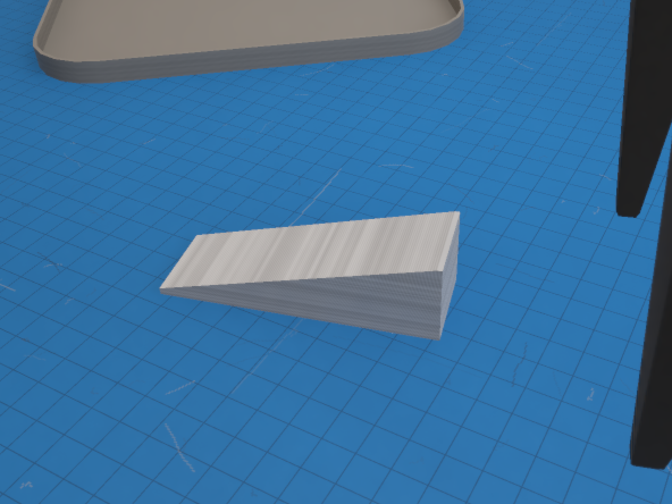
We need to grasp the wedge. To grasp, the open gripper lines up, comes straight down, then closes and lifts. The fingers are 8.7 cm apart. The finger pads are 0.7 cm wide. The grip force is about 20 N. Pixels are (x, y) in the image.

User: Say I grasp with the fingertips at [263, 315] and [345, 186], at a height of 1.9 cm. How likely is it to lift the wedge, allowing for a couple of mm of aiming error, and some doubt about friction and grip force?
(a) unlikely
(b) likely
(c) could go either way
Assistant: c
